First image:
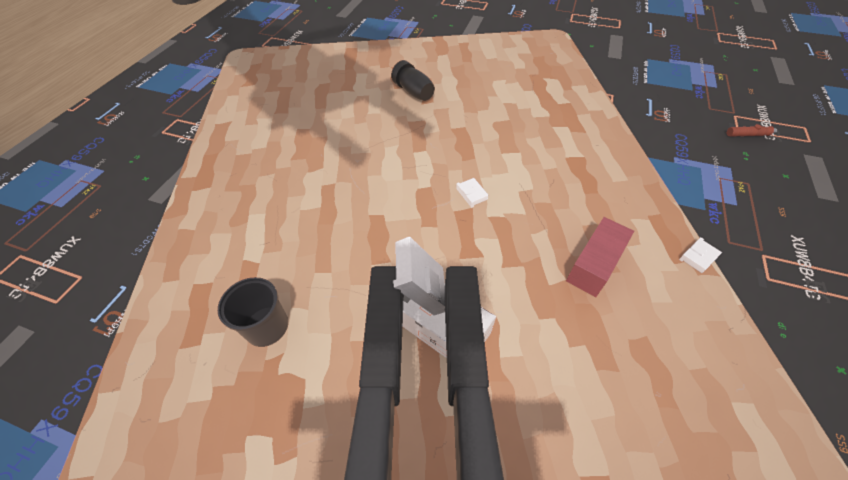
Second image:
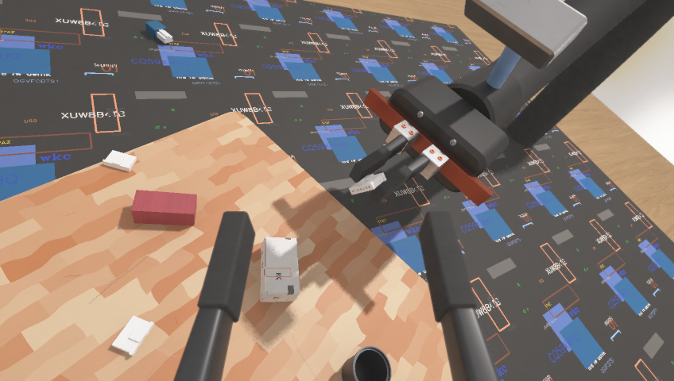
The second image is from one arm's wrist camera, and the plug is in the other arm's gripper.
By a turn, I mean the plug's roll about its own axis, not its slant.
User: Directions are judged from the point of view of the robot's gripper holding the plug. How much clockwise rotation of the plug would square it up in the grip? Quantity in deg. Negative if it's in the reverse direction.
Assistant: 30

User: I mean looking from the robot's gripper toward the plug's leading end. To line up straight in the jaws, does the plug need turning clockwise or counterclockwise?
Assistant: Clockwise

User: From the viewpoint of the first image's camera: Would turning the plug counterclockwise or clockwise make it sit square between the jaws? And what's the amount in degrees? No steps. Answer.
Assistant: Clockwise, 30°

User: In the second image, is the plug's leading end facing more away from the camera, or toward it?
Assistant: Toward
